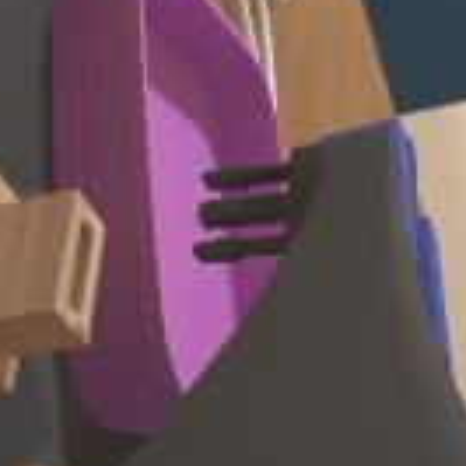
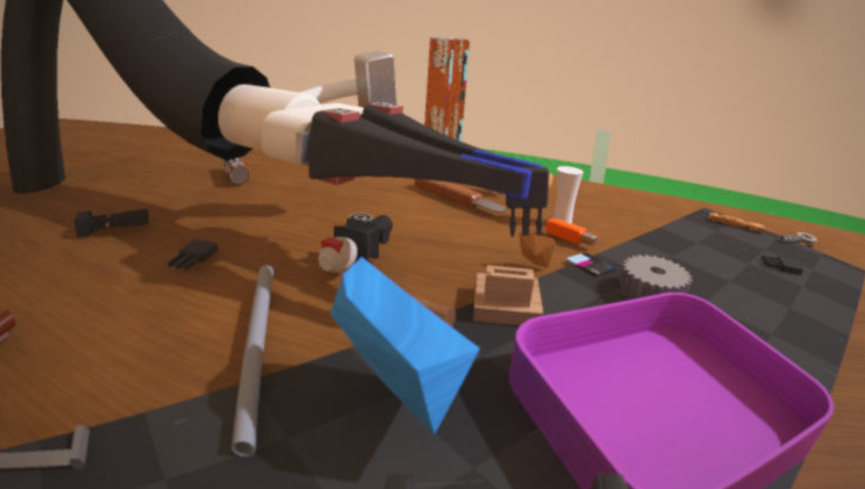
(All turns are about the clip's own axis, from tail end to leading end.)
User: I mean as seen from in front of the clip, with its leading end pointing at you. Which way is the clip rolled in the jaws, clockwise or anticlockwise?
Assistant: clockwise

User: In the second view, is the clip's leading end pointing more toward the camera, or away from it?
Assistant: away
